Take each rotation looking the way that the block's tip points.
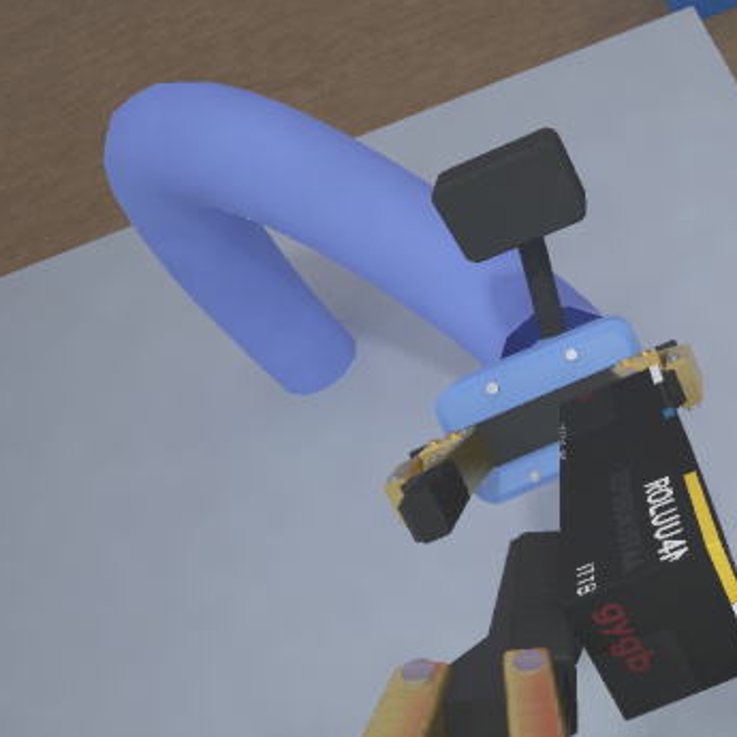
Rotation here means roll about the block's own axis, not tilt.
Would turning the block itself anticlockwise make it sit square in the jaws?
No

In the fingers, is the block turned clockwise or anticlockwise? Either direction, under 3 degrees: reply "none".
Anticlockwise

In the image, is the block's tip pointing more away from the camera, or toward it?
Away
